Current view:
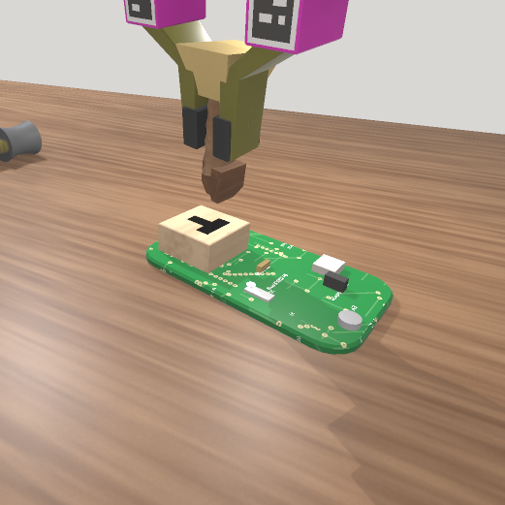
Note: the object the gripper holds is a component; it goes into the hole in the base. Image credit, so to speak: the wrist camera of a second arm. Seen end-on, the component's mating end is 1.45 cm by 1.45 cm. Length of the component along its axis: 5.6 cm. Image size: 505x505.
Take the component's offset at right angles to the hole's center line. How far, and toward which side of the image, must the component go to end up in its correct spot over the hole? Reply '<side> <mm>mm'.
left 4mm
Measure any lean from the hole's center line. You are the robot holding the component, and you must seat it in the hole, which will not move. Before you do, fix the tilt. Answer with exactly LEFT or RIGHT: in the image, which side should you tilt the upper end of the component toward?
LEFT
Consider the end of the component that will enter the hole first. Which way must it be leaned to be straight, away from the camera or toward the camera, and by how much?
Toward the camera, 5.3°
